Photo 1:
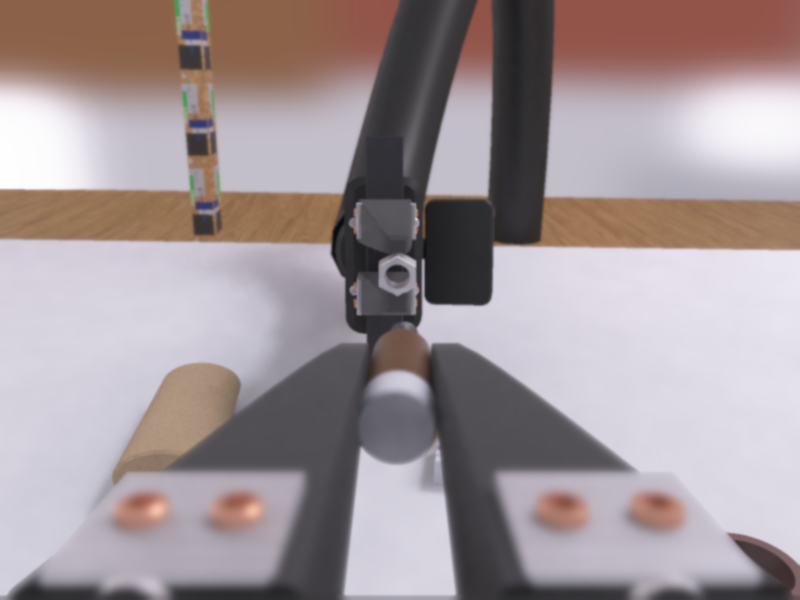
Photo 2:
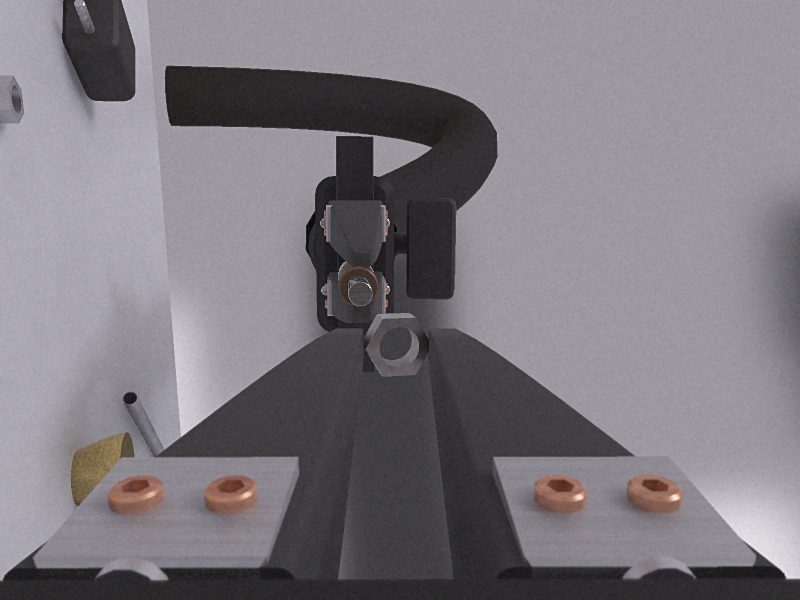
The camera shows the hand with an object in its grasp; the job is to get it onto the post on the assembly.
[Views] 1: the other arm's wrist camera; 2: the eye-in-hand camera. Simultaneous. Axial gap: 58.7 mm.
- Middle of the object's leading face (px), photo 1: [397, 276]
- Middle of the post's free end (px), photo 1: [403, 335]
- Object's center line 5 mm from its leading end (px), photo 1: [397, 272]
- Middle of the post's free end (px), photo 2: [360, 294]
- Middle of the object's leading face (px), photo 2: [392, 341]
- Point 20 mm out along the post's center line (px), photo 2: [362, 302]
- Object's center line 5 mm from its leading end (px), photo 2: [397, 345]
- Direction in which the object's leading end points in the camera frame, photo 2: [-0.22, -0.14, 0.97]
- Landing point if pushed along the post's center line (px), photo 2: [378, 304]
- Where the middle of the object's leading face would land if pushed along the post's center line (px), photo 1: [390, 314]
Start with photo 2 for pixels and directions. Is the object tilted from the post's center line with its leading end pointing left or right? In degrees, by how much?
8° left
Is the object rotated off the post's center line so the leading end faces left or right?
Left
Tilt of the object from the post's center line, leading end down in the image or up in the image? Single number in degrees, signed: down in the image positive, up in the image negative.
0
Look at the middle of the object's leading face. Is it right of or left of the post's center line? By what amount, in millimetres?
5.6 mm right
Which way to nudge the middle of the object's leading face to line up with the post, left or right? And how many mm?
5.6 mm left
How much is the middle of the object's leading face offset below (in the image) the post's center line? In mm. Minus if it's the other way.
3.5
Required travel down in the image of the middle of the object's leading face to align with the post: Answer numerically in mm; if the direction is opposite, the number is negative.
-3.5
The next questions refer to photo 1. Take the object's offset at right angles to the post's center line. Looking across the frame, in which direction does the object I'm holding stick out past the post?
To the left.
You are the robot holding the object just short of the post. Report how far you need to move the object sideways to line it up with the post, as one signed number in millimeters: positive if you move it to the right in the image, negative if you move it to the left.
+3.5 mm
